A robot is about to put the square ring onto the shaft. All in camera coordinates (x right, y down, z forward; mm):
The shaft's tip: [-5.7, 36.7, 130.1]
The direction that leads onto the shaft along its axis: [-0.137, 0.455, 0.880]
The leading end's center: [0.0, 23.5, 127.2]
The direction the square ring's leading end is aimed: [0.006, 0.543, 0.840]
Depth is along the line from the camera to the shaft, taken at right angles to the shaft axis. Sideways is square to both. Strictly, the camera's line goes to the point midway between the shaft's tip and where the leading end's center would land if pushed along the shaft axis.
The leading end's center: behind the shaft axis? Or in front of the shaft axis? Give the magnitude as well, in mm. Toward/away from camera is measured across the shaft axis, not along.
11 mm behind
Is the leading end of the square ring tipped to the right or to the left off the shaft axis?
Right
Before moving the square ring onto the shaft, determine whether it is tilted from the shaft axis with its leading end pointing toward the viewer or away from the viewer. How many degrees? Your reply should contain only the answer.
2 deg toward
